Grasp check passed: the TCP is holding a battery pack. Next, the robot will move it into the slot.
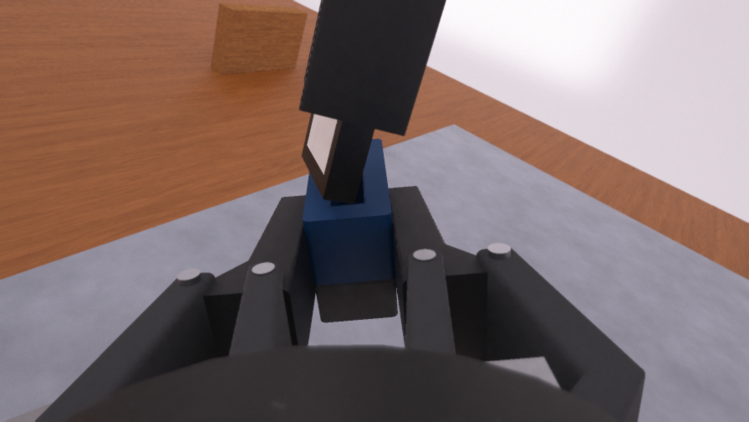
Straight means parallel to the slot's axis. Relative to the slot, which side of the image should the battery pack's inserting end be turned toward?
Right
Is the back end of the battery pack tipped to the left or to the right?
right
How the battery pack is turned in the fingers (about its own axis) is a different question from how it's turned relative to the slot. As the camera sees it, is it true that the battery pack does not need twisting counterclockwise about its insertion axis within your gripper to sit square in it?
Yes
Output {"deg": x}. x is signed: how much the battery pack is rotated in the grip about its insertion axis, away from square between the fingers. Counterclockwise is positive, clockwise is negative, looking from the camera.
{"deg": 11}
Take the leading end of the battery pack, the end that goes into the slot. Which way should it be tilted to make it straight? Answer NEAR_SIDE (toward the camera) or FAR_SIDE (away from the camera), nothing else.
FAR_SIDE
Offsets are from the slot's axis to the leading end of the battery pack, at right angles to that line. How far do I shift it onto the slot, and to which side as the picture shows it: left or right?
6.2 mm to the right
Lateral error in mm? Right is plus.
-6.2 mm
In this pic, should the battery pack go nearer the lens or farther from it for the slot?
Farther
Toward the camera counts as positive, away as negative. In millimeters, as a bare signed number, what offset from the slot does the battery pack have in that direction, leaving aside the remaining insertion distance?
8.2
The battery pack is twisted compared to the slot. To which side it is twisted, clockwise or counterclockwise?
Counterclockwise
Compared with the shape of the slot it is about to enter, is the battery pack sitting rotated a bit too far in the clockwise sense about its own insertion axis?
No
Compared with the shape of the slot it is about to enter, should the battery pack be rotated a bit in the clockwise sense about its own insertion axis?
Yes
